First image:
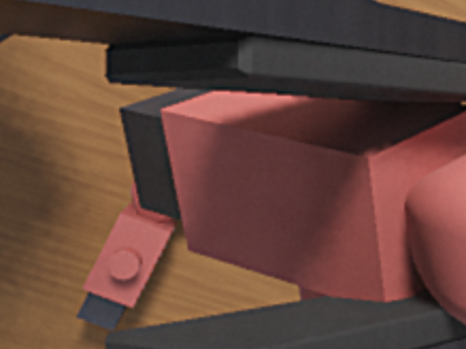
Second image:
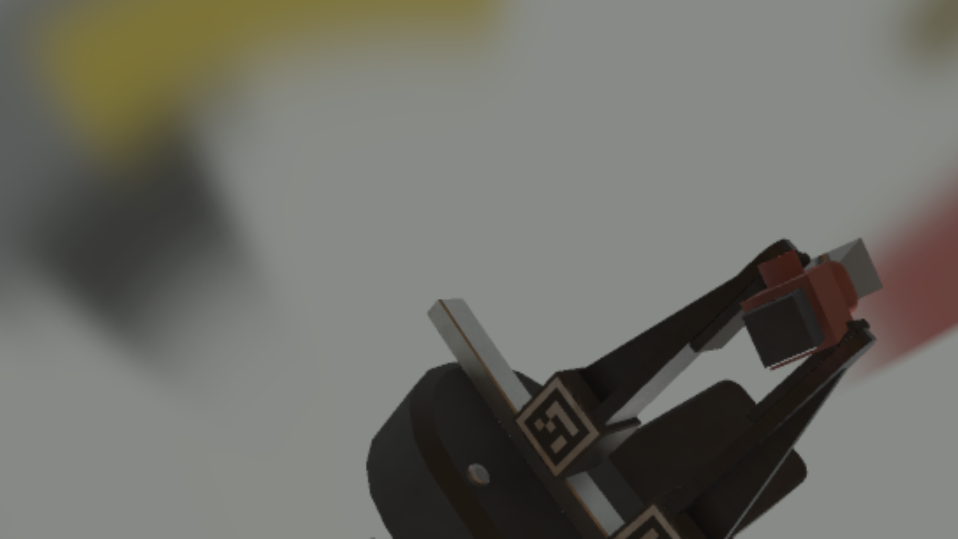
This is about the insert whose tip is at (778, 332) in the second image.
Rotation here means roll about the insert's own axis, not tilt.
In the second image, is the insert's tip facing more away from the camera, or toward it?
Toward
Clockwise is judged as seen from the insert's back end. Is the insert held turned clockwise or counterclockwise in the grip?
Counterclockwise
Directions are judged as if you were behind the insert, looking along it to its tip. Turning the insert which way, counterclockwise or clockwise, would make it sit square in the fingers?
Clockwise
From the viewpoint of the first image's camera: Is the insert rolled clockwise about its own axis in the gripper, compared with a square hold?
No
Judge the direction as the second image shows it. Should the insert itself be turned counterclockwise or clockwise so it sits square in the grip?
Counterclockwise
